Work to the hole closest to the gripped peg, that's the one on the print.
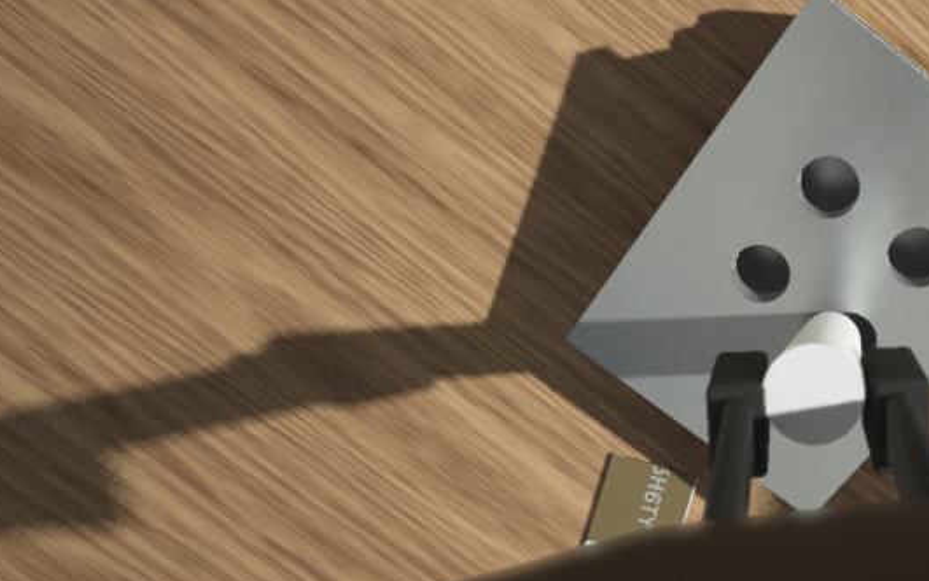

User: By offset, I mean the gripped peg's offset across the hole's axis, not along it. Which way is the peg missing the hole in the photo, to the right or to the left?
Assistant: It's missing it to the left.

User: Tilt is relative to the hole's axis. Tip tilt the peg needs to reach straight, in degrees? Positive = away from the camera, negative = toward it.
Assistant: -16°

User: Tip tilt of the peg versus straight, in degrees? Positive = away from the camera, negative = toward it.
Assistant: +16°
